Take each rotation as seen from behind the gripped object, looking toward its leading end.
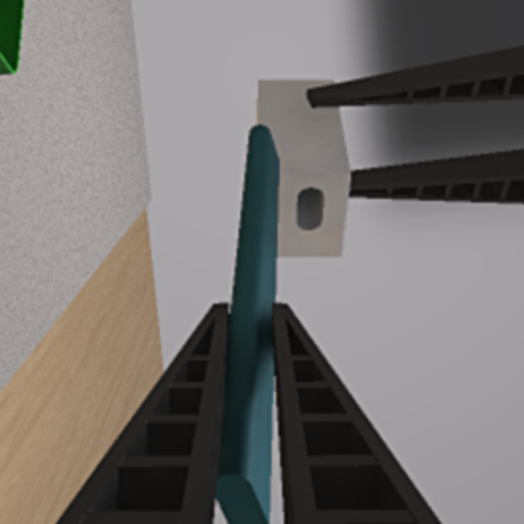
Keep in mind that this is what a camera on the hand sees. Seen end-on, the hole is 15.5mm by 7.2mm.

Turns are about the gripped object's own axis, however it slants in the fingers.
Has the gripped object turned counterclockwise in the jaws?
Yes
